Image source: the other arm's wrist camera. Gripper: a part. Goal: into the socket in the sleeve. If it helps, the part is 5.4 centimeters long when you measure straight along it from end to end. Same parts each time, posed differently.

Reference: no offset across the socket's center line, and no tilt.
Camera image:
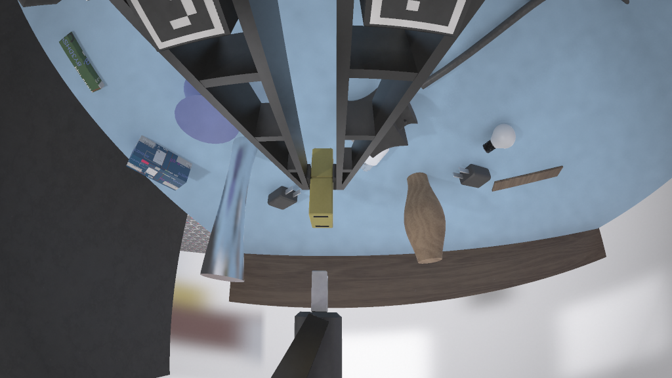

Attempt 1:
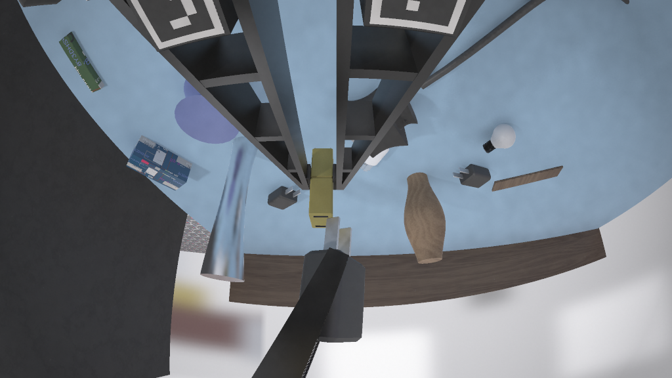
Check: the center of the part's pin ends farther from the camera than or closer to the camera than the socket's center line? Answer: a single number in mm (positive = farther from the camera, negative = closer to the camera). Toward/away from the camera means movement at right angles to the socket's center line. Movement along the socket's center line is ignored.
-0.6

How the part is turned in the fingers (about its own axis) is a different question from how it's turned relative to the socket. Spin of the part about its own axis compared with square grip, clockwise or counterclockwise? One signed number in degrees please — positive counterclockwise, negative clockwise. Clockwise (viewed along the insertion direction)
28

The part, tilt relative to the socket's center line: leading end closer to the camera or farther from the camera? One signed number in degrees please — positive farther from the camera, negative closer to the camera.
3
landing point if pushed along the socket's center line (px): (339, 221)
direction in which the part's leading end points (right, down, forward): [0.08, -0.85, 0.53]

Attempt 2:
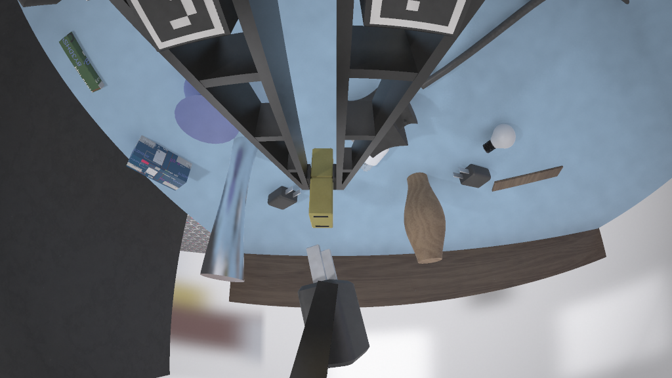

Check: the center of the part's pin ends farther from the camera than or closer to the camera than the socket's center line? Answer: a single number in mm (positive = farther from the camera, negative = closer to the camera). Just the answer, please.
4.7

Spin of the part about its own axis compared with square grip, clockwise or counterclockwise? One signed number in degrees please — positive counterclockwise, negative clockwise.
22
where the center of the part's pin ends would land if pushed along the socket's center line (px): (319, 225)
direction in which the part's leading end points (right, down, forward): [-0.22, -0.86, 0.46]

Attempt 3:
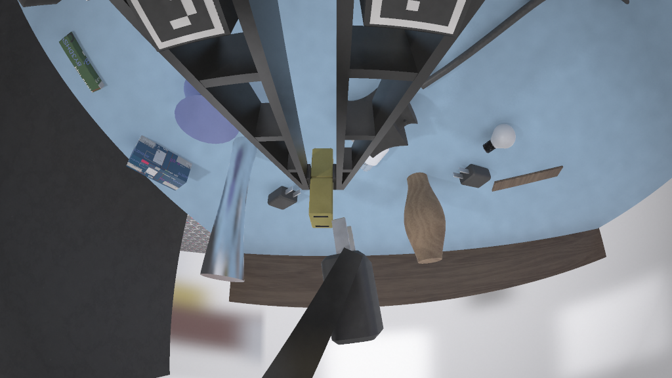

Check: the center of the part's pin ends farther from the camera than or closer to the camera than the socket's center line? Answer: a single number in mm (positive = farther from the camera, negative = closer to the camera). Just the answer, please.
-0.2

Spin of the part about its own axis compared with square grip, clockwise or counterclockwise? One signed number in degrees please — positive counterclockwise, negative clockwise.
16

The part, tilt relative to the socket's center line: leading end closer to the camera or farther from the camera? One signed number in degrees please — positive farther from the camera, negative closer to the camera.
1
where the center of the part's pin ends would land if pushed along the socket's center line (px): (341, 221)
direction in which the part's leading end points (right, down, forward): [-0.14, -0.87, 0.48]

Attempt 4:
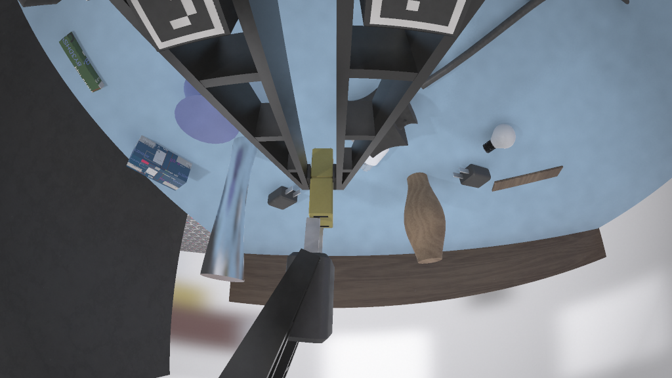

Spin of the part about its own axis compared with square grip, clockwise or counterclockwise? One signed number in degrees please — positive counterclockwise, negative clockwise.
3

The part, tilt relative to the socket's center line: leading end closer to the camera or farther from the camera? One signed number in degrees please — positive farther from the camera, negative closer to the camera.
-2
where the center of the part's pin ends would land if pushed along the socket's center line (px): (315, 221)
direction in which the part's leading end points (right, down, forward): [0.03, -0.89, 0.46]

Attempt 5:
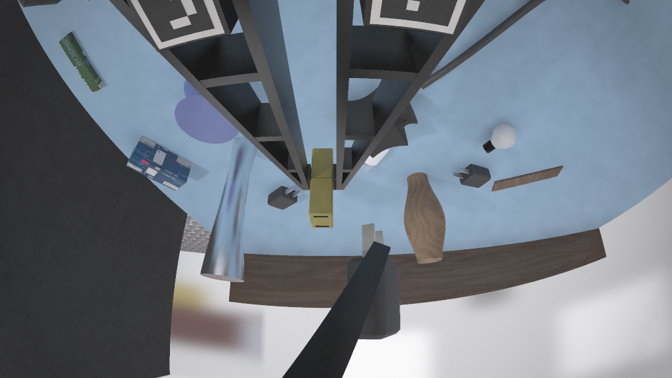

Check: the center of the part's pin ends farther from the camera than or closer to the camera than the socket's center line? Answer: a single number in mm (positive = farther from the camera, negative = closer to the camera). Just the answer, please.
9.6

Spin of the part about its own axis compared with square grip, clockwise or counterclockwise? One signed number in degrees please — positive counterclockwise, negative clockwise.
30

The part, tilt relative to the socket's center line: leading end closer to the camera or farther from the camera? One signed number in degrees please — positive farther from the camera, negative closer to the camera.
-1
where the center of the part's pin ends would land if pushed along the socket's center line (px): (372, 227)
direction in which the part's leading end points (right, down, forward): [0.02, -0.89, 0.46]

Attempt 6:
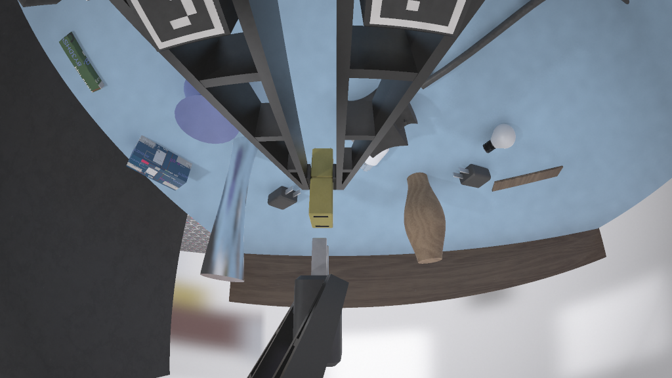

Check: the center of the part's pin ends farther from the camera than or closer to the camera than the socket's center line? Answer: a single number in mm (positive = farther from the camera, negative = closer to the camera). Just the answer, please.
0.1

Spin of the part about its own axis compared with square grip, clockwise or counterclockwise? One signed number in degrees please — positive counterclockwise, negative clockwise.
23

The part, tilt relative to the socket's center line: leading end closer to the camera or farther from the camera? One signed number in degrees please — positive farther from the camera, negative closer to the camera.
0
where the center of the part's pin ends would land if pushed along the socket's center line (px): (321, 221)
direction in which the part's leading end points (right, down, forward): [0.00, -0.88, 0.48]

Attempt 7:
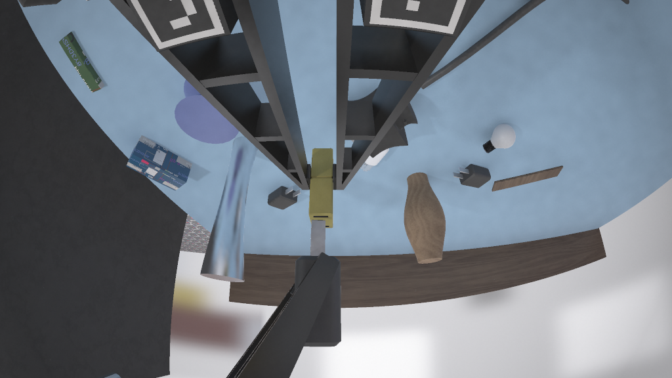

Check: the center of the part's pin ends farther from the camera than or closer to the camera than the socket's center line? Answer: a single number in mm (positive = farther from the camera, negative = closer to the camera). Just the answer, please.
-0.9

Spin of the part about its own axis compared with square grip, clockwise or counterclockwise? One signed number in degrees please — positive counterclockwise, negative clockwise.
10

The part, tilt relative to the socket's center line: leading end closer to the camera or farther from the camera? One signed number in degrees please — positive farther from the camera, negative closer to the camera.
-2
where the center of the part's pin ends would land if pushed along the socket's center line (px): (317, 220)
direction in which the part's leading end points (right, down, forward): [-0.01, -0.90, 0.44]
